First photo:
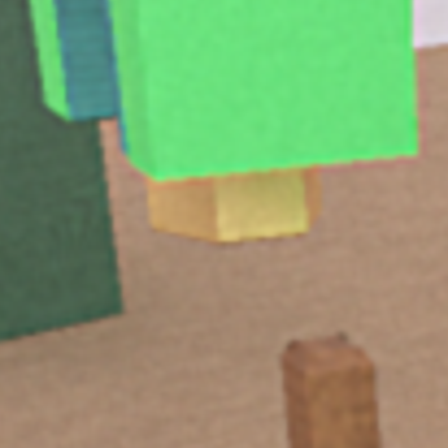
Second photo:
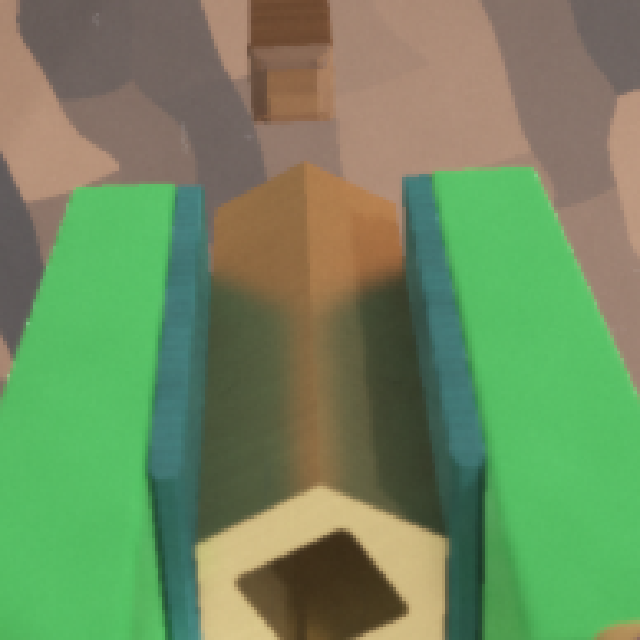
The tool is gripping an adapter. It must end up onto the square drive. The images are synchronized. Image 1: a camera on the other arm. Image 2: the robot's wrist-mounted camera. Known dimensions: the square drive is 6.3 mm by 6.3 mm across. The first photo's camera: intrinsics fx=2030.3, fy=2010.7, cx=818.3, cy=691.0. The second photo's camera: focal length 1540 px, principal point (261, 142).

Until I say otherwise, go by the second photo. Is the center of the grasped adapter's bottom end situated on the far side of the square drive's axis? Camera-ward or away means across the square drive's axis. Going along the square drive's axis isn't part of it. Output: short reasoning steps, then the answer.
The second photo: leading end at (306, 248), square drive at (292, 92)
The first photo: leading end at (239, 222), square drive at (326, 344)
Let g be the gap along the axis, d the offset away from the second photo's camera, and s the offset to the right in the second photo
s ≈ 0.5 mm
In the second photo it looks 11.0 mm out along the axis: 0.43 g + 0.9 d = 11.0
In the first photo it looks 10.1 mm out along the axis: 0.95 g - 0.1 d - 0.29 s = 10.1
Solving: g = 11.5 mm, d = 6.7 mm
=> Yes
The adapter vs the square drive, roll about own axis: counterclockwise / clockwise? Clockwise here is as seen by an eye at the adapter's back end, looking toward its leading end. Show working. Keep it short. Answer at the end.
Across its leading end, its midline runs from (225, 290) to (389, 204)
Matched to the square drive, that would run from (211, 252) to (401, 244)
So it's rolled about 29° counterclockwise
=> Counterclockwise
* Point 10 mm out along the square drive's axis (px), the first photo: (317, 229)
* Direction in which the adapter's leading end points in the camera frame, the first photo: [-0.04, 0.88, 0.47]
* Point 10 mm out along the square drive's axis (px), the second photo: (294, 154)
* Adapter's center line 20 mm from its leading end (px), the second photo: (314, 425)
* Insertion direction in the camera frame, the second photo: [0.00, -0.46, 0.89]
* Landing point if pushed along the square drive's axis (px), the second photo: (302, 170)
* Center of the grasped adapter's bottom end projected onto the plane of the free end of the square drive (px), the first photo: (252, 357)
